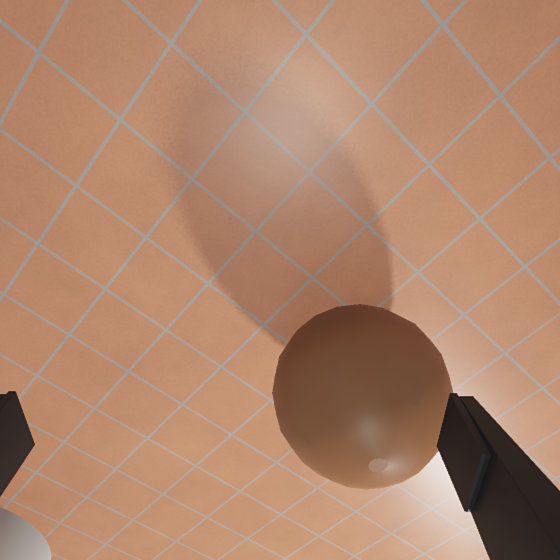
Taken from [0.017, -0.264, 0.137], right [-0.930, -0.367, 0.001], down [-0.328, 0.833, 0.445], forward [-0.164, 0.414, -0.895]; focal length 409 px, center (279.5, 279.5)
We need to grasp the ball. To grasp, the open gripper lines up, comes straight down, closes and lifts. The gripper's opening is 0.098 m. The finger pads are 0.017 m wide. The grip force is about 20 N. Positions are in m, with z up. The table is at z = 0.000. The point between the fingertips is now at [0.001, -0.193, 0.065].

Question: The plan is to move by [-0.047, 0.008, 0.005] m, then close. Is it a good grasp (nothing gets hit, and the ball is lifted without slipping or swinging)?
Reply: No.
